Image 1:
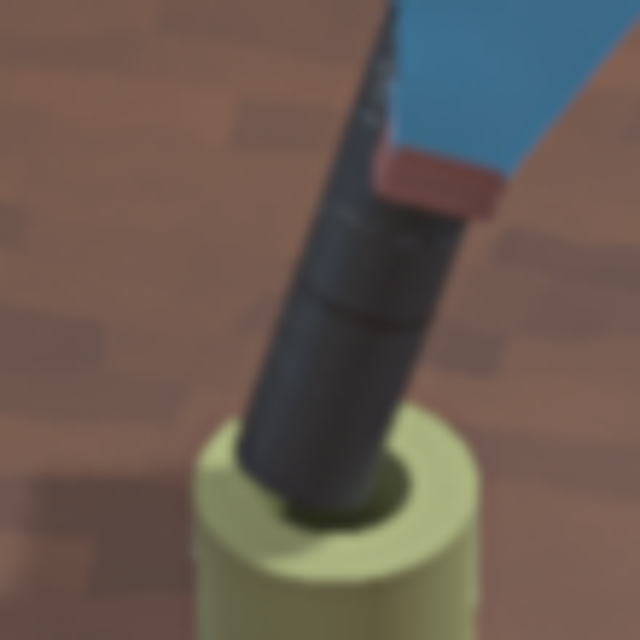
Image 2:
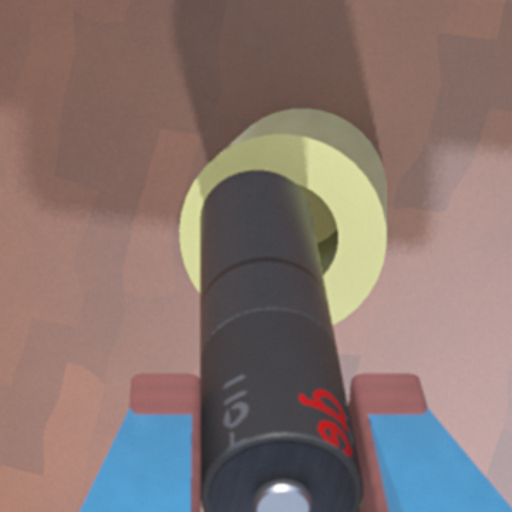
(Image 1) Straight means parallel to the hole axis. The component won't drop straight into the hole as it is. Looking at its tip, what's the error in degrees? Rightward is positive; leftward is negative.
-17°
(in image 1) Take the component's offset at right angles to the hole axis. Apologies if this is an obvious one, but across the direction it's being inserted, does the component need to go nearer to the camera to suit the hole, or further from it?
further
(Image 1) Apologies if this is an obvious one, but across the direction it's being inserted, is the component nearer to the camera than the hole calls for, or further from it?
nearer
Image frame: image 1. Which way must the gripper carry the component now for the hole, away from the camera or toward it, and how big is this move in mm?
Away from the camera, 3.0 mm.
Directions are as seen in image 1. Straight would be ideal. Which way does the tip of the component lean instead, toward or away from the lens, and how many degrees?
Toward the lens, 10°
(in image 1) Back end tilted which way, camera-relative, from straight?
Away from the camera.
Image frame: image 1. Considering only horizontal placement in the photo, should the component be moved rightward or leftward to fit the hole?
It should be moved rightward.
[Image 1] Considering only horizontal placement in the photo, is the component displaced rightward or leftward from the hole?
It's displaced leftward.
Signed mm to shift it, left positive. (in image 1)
-3.4 mm
